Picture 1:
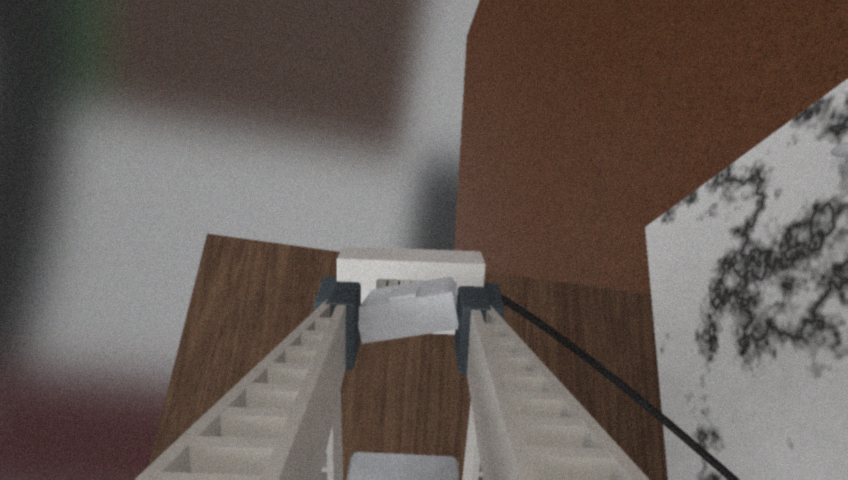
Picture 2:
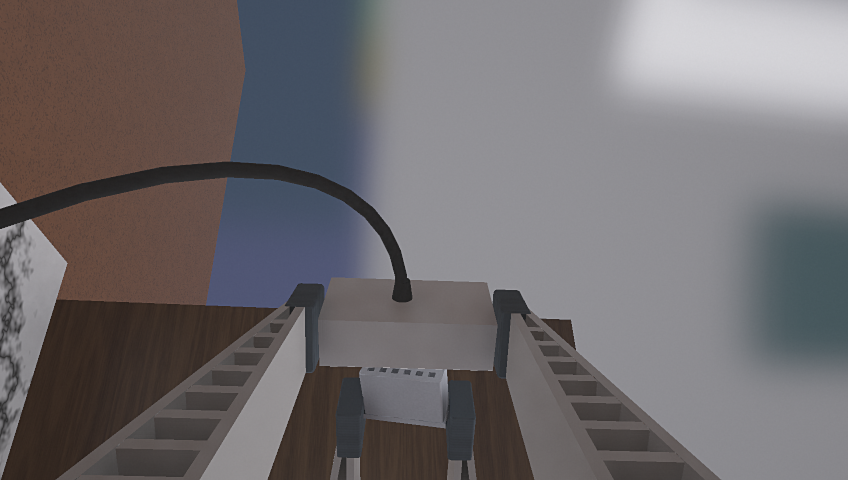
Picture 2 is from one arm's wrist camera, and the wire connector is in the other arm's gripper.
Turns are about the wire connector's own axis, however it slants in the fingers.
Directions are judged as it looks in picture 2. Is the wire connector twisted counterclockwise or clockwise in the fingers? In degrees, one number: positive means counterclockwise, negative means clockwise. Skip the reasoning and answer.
-14

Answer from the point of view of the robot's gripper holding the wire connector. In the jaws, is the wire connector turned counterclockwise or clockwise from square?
counterclockwise

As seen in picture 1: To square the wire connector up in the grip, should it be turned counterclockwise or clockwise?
clockwise

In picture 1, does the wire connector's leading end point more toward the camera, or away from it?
away

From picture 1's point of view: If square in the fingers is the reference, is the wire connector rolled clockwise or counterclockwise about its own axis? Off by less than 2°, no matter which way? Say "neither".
counterclockwise
